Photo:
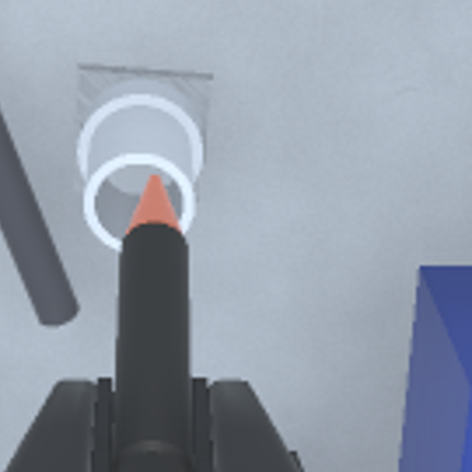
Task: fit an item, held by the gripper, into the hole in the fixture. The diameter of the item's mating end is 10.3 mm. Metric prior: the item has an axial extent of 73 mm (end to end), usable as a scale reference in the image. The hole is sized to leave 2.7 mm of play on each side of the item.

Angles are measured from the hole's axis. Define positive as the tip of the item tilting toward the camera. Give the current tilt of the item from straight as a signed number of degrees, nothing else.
6.7

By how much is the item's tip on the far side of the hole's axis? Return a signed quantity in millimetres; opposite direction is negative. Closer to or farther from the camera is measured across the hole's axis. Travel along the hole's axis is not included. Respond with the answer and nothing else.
-6

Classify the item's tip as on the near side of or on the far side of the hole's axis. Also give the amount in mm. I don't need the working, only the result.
Near side, 6 mm

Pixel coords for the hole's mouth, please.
(139, 204)

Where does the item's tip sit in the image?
(154, 179)

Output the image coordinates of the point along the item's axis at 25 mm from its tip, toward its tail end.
(154, 265)

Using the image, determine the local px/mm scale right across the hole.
5.8

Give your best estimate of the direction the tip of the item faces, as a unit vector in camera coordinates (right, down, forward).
[0.01, -0.67, 0.74]

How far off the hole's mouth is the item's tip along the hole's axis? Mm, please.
3 mm

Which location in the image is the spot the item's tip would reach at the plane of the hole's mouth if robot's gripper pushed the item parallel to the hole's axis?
(154, 172)

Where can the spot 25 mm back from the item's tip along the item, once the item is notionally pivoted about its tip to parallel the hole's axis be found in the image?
(154, 249)

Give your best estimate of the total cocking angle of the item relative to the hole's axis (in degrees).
6.7°
